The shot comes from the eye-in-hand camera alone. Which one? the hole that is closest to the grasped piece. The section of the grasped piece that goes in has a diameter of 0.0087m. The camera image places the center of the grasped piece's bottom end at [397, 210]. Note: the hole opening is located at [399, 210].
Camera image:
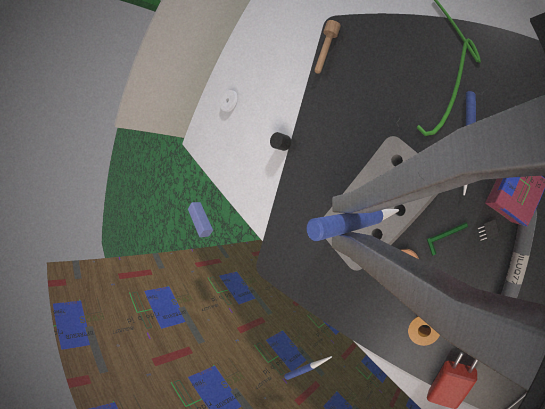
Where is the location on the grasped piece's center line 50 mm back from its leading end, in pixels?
[366, 218]
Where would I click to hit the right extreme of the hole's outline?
[405, 210]
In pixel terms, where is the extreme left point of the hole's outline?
[393, 210]
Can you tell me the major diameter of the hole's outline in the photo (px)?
13 px
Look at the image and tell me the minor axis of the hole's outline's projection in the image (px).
12 px
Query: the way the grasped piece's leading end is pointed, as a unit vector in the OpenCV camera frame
[0.78, -0.07, 0.62]
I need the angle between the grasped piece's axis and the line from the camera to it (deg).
23°
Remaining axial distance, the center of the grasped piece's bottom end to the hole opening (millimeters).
Unclear from nearly end-on: roughly 0 to 15 mm. A look from the side would help.
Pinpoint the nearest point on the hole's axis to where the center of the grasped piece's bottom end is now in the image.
[396, 210]
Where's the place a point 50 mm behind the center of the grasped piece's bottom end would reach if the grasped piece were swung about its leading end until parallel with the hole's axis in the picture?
[380, 212]
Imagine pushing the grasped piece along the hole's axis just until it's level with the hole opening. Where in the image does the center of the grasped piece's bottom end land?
[400, 210]
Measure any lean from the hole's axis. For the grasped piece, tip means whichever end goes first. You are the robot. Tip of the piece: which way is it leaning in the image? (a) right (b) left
a
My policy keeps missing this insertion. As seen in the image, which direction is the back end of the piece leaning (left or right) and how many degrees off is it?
Left, 10 degrees
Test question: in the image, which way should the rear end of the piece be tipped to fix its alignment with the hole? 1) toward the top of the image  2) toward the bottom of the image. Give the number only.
1
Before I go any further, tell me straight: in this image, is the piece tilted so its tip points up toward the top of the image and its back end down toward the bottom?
Yes
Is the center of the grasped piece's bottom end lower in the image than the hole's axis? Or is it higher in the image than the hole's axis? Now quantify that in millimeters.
0 mm
